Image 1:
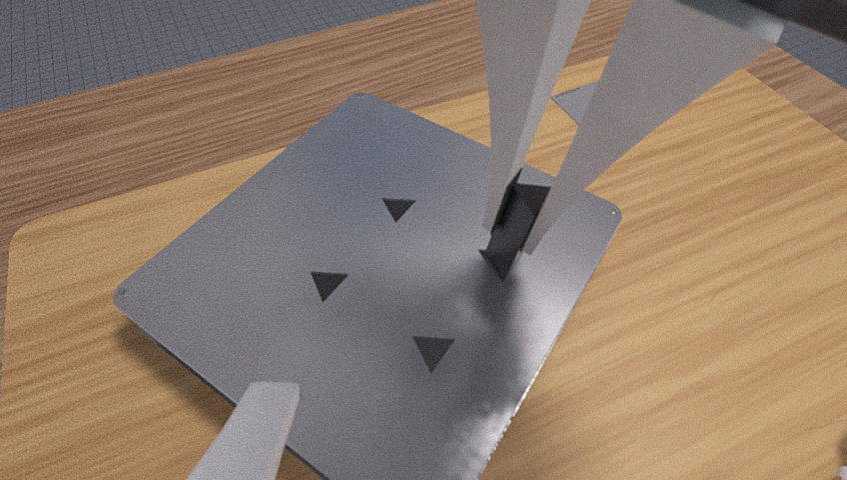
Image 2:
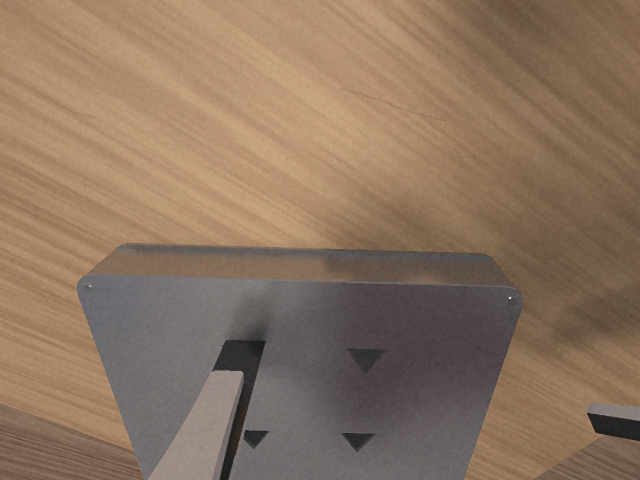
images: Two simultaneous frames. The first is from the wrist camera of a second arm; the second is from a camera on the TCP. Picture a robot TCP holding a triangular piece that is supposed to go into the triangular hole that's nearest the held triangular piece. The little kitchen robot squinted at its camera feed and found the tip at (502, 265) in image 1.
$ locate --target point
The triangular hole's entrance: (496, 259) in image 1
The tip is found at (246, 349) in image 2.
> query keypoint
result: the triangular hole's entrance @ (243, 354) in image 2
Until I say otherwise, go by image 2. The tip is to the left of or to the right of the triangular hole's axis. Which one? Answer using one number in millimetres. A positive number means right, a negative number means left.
0.5
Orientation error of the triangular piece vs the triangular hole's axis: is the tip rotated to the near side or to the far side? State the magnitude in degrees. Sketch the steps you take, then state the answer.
If it were straight, the triangular piece would be seen about 46° from end-on
It's seen about 41° from end-on
Its tail end leans 46 - 41 = 5° to the near side, so its tip points to the far side
=> Far side, 5°
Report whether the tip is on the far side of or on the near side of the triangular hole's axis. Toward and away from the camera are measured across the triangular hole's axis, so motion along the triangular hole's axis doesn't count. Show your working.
Image 2: tip at (246, 349), triangular hole at (243, 354)
Image 1: tip at (502, 265), triangular hole at (496, 259)
Let g be the gap along the axis, d the offset away from image 2's camera, and s the offset to the right in image 2
s ≈ 0.5 mm
In image 2 it looks -1.9 mm out along the axis: 0.73 g + 0.68 d = -1.9
In image 1 it looks 2.9 mm across the axis (right is positive): -0.81 d - 0.59 s = 2.9
Solving: g = 1.1 mm, d = -3.9 mm
=> Near side
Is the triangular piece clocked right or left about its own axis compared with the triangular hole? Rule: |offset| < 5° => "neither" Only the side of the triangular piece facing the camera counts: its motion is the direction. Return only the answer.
neither
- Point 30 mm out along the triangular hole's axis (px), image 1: (506, 214)
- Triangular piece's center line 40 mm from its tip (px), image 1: (527, 207)
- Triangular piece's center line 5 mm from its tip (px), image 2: (243, 358)
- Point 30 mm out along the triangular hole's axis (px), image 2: (222, 423)
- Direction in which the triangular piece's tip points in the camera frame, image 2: [0.00, -0.36, 0.93]
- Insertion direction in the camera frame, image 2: [0.01, -0.45, 0.89]
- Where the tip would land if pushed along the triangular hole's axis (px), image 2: (247, 347)
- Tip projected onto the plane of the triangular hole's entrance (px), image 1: (502, 266)
